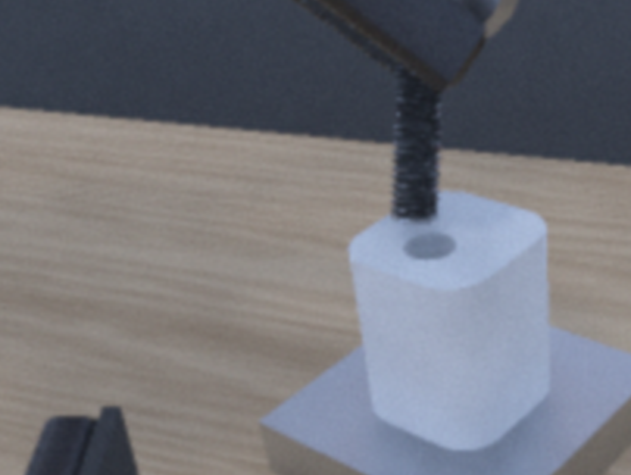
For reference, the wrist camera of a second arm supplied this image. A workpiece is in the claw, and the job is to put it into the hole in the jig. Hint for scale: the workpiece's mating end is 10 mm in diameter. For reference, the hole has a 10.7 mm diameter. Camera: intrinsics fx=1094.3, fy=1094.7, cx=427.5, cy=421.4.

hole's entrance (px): x=430, y=246
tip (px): x=414, y=219
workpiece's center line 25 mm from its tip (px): x=418, y=89
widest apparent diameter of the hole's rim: 53 px
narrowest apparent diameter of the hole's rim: 26 px
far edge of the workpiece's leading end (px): x=413, y=214
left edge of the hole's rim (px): x=403, y=249
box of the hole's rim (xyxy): [403, 233, 456, 260]
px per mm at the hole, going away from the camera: 2.5
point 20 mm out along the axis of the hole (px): x=420, y=152
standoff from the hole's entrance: 3.8 mm
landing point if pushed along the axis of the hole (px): x=416, y=235
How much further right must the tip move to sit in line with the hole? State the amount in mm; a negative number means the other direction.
2.6
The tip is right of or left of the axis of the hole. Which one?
left
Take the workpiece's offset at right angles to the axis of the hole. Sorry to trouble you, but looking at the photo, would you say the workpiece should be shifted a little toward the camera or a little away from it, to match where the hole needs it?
toward
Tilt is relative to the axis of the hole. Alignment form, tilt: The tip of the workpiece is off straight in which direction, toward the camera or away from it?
The tip is off straight by 17° toward the camera.
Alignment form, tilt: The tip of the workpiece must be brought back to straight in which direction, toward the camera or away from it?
The tip must be brought back 17° away from the camera.
